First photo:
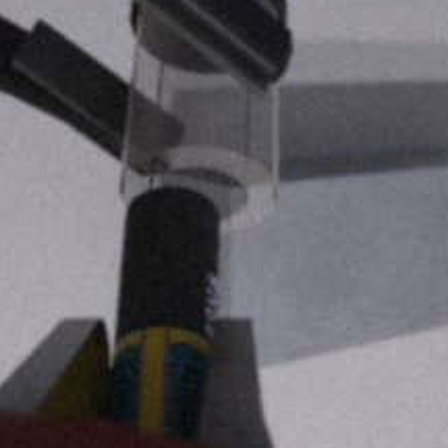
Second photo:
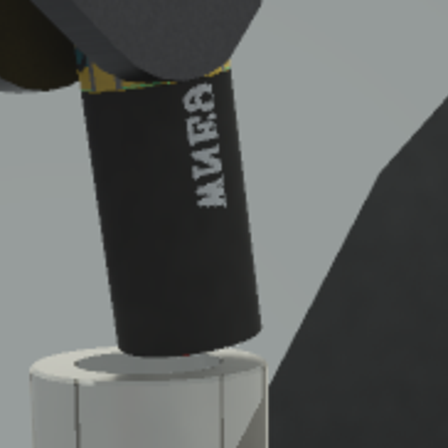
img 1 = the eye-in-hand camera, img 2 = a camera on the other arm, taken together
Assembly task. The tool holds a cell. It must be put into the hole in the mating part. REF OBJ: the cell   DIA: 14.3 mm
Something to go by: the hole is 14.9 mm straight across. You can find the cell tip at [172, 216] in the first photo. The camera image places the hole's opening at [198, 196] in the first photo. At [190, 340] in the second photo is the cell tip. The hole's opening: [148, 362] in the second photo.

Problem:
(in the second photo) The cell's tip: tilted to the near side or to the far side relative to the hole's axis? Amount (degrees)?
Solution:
Far side, 5°
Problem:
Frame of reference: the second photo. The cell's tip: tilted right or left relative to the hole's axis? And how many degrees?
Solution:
Right, 7°
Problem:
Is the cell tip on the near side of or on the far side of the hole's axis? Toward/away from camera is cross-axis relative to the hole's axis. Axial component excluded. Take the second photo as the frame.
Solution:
Near side
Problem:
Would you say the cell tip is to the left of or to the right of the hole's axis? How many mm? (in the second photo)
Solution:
Right, 4.2 mm
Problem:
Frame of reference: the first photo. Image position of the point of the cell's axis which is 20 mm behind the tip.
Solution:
[166, 325]
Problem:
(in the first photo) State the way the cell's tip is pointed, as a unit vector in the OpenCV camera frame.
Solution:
[0.00, -0.81, 0.59]
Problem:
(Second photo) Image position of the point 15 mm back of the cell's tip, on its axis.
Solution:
[169, 189]
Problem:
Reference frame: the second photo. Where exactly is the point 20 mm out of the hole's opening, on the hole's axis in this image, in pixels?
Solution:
[144, 158]
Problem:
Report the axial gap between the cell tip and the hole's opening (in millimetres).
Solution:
2.3 mm
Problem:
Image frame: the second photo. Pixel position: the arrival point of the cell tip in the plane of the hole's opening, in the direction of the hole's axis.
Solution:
[190, 363]
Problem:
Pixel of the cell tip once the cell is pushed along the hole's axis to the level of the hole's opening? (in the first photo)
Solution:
[173, 203]
